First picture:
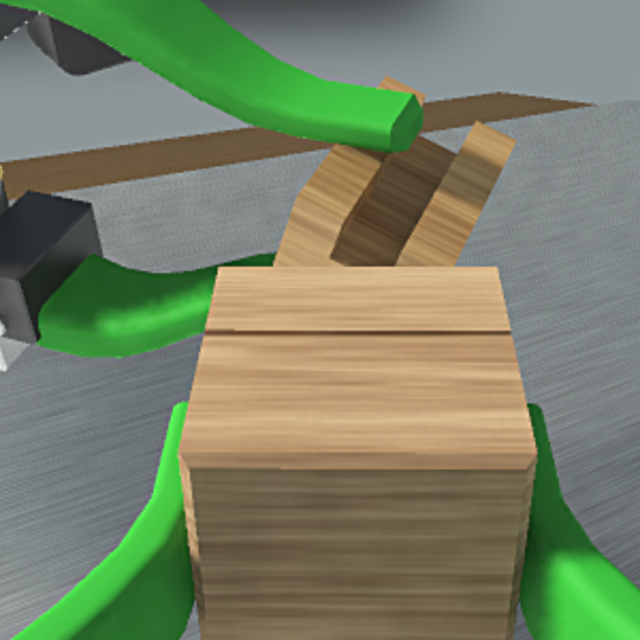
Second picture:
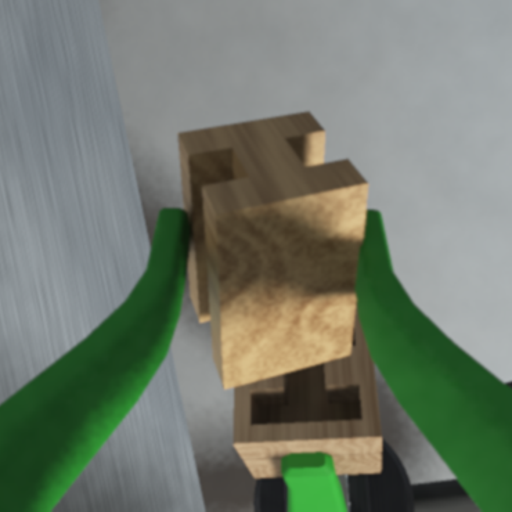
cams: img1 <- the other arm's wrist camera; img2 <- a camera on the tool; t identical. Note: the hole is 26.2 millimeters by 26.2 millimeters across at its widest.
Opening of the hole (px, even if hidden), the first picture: x=357, y=379
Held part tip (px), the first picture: x=347, y=293
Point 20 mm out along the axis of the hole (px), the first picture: x=357, y=301
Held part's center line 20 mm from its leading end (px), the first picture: x=389, y=225
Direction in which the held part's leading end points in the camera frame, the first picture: [-0.35, 0.63, -0.69]
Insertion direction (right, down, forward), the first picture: [-0.01, 0.57, -0.82]
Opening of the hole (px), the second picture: x=303, y=367
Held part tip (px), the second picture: x=266, y=324
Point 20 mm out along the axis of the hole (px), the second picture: x=295, y=335
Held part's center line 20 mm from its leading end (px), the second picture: x=267, y=250
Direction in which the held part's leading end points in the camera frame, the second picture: [-0.01, 0.82, 0.57]
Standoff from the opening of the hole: 31 mm
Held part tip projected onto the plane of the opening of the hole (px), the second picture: x=282, y=375
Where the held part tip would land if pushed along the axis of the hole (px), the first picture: x=345, y=410
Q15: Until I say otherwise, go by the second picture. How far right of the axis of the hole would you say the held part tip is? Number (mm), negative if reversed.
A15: -5
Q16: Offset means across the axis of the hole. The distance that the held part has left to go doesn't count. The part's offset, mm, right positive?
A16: -5 mm
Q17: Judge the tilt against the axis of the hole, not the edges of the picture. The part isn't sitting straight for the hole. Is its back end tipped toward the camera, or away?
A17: Away
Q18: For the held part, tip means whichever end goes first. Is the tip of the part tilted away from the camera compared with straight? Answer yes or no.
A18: no
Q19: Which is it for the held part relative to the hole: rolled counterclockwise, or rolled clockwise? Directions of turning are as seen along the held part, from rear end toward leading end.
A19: Counterclockwise
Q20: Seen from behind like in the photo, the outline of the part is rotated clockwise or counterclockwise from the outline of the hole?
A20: counterclockwise
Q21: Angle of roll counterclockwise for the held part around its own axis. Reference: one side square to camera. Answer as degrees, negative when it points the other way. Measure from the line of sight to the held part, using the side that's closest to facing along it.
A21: 19
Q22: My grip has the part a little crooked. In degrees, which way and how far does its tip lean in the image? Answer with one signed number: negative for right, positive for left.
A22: 12°
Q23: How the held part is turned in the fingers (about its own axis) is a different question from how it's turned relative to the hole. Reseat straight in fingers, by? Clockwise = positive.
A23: +20°
